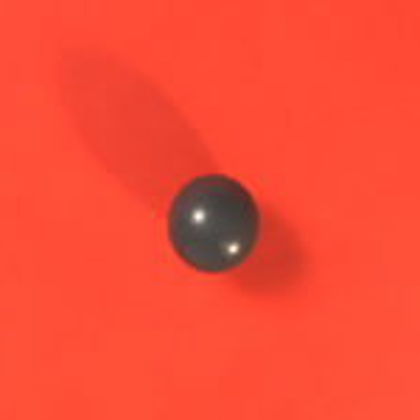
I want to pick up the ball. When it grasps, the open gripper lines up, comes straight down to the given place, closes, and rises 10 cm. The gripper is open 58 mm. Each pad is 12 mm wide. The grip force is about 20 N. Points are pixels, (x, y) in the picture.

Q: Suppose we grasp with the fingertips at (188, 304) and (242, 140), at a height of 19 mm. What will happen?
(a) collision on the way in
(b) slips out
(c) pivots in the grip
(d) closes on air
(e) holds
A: e
